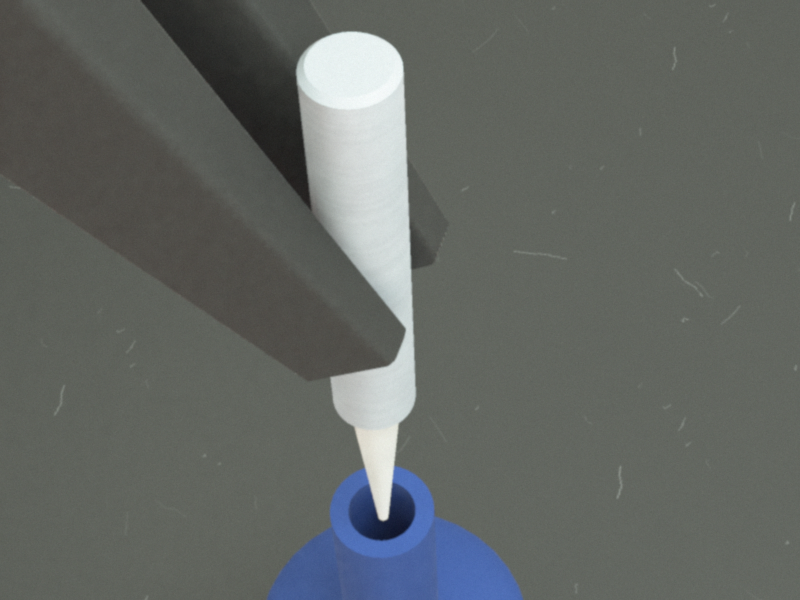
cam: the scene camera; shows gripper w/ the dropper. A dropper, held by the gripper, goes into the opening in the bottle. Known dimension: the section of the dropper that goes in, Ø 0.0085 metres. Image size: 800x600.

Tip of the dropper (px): (383, 516)
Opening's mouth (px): (382, 510)
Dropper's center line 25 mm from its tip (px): (377, 442)
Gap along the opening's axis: 4 mm
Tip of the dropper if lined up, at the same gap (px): (381, 501)
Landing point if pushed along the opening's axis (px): (384, 525)
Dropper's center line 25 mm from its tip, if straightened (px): (376, 444)

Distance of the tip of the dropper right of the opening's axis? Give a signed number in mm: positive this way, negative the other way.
0

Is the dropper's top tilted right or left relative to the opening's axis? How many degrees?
1° right

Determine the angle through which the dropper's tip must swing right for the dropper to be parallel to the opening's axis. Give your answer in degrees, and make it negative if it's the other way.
1

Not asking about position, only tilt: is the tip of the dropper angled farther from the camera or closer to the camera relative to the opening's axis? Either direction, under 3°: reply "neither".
neither

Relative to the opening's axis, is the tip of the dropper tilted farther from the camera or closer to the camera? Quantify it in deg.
1° closer

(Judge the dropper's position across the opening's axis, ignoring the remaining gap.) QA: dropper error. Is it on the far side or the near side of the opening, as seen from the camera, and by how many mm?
Near side, 3 mm
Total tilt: 1°
